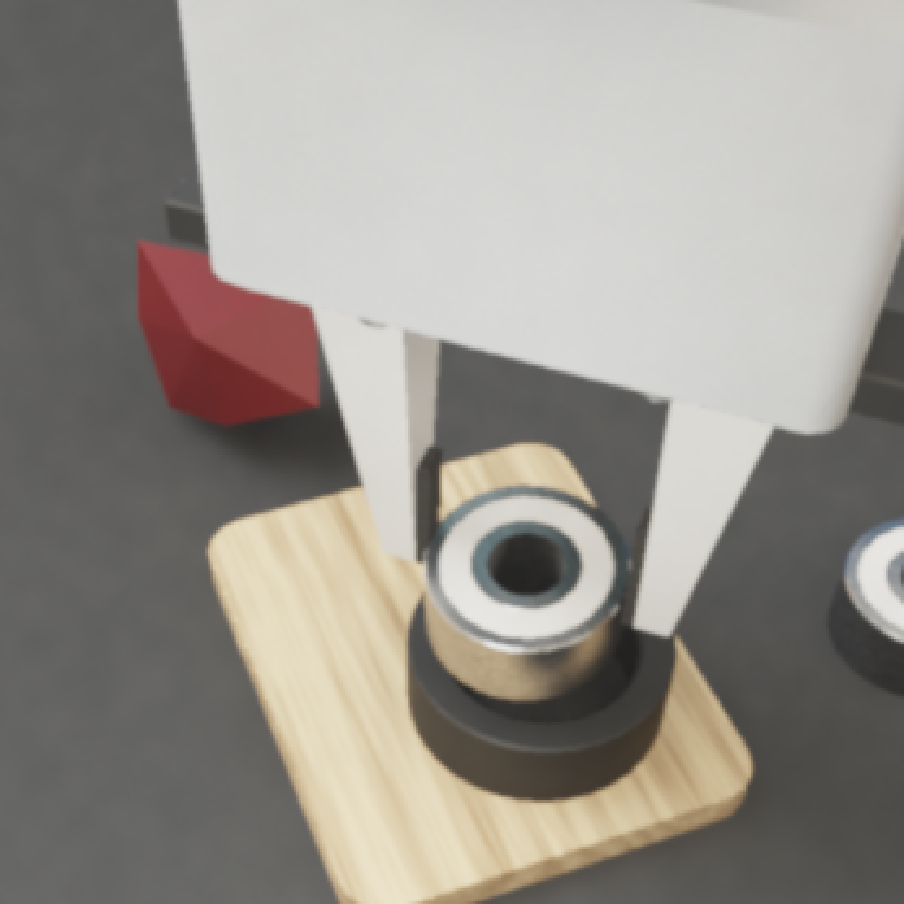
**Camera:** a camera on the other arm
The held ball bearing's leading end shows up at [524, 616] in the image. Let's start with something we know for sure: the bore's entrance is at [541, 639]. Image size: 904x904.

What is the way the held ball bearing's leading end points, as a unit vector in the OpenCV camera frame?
[0.05, 0.52, 0.86]

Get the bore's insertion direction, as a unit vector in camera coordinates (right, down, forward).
[0.01, 0.59, 0.80]

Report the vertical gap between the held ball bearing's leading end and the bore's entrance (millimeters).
8

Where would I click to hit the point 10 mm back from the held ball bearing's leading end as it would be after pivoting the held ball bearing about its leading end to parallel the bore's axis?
[528, 573]

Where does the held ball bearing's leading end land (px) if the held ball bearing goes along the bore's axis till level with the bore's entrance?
[520, 649]

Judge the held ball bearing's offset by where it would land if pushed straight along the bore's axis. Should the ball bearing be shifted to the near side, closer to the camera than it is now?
No

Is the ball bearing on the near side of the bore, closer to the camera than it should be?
Yes

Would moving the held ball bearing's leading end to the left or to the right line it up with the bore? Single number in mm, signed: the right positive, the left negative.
+3

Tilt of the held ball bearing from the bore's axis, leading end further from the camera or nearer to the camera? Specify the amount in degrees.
6° further

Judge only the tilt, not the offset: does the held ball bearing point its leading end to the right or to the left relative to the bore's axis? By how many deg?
2° right
